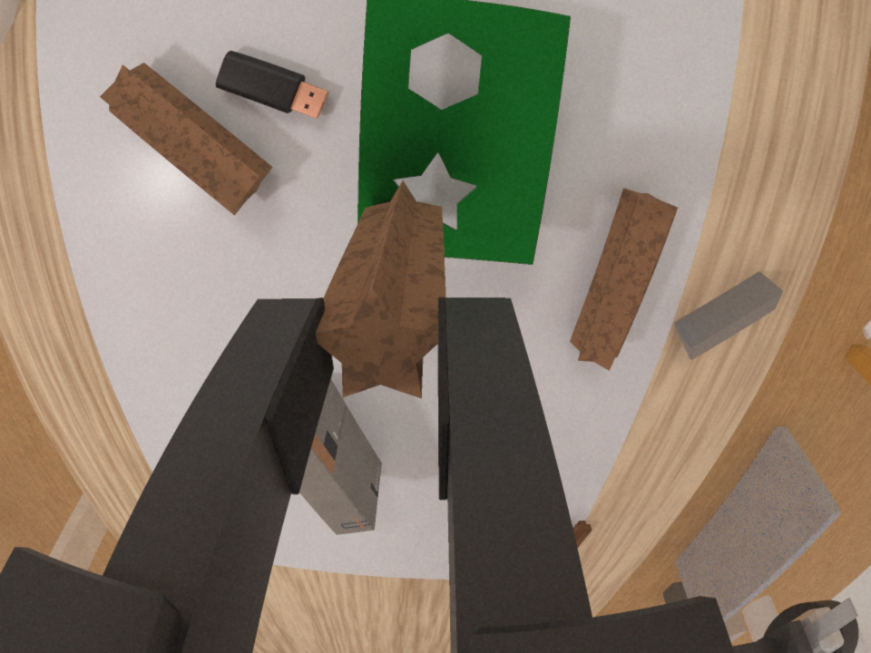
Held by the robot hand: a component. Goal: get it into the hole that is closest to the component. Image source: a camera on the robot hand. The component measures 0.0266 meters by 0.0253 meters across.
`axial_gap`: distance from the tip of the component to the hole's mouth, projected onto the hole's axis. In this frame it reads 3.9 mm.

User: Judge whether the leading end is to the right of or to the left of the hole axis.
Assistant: Left
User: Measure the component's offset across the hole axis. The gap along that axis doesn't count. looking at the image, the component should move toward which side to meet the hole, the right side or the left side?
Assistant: the right side
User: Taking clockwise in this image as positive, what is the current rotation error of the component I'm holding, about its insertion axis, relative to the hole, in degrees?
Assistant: -4.5°
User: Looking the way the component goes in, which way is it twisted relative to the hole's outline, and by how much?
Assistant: Counterclockwise, 4.5°
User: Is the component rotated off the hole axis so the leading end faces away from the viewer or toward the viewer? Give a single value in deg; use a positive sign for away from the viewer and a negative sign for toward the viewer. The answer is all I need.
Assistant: 0.0
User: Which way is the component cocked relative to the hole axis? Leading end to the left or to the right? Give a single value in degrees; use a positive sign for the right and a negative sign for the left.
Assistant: 0.0
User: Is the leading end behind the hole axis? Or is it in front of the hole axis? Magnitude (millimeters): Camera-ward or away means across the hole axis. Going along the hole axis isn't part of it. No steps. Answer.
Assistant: 8.4 mm behind
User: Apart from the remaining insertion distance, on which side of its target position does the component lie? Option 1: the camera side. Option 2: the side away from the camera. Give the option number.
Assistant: 2
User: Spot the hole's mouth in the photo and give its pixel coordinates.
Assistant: (434, 195)
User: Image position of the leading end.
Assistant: (403, 218)
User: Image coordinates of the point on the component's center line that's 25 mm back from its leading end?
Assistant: (398, 244)
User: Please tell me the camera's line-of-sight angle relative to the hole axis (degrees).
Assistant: 15.3
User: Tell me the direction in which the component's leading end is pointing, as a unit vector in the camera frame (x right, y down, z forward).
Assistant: [0.00, -0.53, 0.85]
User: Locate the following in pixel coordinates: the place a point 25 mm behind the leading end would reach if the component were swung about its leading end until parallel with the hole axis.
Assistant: (398, 244)
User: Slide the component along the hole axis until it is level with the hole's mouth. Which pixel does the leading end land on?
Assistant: (404, 215)
